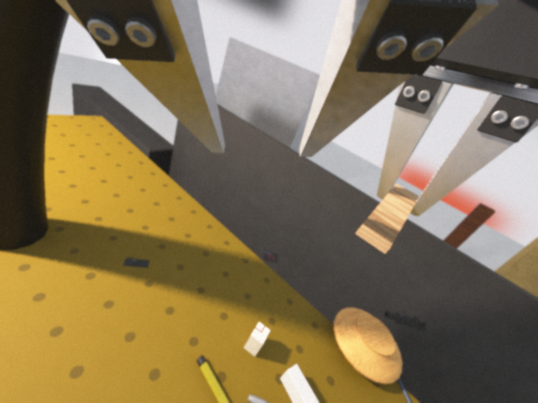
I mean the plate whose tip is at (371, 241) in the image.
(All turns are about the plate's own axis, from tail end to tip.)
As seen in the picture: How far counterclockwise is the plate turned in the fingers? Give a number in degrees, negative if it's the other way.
-5

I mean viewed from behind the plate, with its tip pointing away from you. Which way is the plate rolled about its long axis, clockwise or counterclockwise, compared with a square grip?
Counterclockwise

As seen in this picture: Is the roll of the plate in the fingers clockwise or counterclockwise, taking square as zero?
Clockwise

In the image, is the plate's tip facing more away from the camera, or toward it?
Toward
